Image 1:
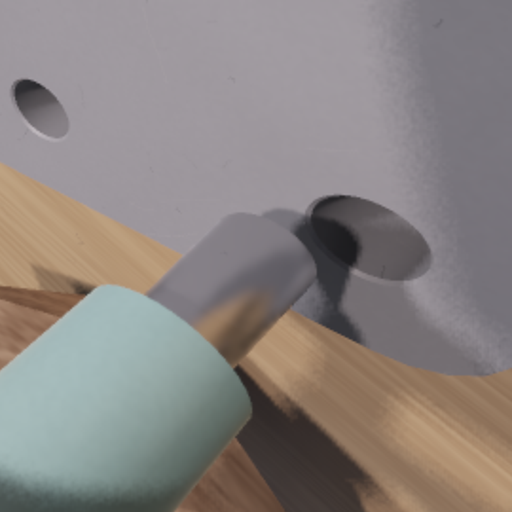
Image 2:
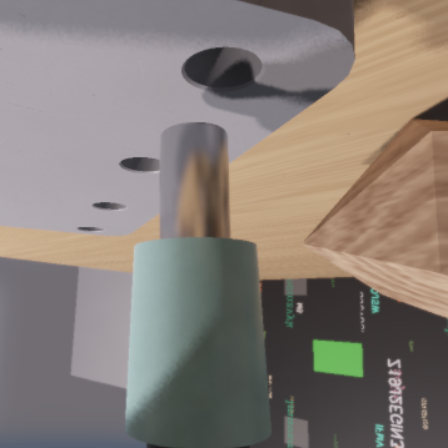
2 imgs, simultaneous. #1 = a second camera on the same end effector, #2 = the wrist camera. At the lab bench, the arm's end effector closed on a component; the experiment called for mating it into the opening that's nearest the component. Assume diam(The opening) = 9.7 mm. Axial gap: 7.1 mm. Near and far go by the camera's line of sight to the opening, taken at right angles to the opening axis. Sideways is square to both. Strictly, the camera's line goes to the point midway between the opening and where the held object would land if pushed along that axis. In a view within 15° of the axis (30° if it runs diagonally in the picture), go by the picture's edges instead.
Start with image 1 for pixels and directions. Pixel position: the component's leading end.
x=266, y=248
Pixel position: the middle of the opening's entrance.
x=365, y=240
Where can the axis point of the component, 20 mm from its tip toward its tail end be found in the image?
x=127, y=391
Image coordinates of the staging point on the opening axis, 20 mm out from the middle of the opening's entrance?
x=229, y=377
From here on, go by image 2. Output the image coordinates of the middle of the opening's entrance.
x=222, y=71
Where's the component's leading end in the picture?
x=193, y=135
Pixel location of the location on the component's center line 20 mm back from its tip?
x=195, y=286
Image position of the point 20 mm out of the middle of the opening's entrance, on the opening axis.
x=218, y=225
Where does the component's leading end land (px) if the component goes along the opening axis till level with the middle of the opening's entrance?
x=195, y=85
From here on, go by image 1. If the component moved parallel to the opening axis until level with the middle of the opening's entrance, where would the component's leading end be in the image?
x=311, y=205
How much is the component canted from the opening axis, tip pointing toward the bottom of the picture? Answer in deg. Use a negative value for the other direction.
-1
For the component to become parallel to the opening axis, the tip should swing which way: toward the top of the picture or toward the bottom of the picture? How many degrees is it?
1° down
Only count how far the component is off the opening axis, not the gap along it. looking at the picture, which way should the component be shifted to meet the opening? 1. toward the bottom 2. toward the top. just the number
1
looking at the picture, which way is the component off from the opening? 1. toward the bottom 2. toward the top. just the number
2
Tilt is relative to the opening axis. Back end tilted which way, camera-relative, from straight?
Away from the camera.
